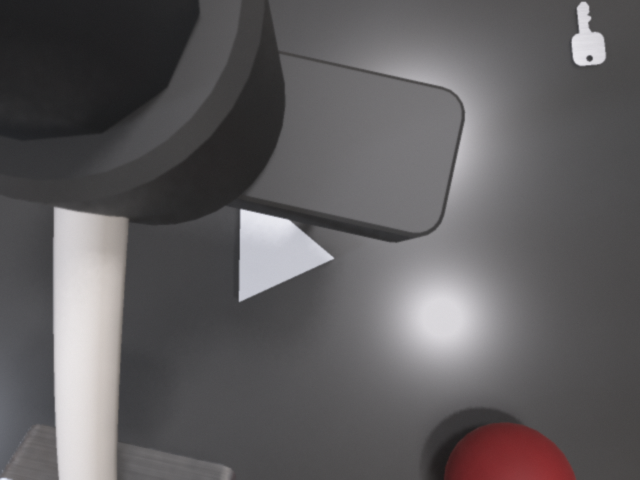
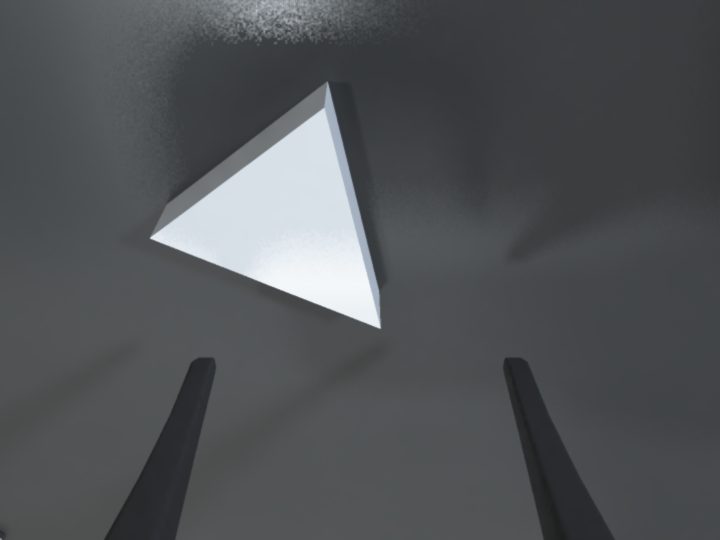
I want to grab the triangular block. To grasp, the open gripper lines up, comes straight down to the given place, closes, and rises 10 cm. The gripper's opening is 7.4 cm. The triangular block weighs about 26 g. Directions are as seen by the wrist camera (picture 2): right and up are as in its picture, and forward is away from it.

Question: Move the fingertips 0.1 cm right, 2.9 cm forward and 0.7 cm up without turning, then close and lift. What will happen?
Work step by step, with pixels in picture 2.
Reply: Open fingertips: [243, 325] and [485, 325]
Their height above the table: 0.7 cm
Way in: clear.
Between the pads: nothing. They close 0.5 cm to the side of it.
Answer: The fingers miss it, and close on air.

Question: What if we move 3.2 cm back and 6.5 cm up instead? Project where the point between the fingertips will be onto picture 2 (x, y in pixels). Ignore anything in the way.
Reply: [359, 70]
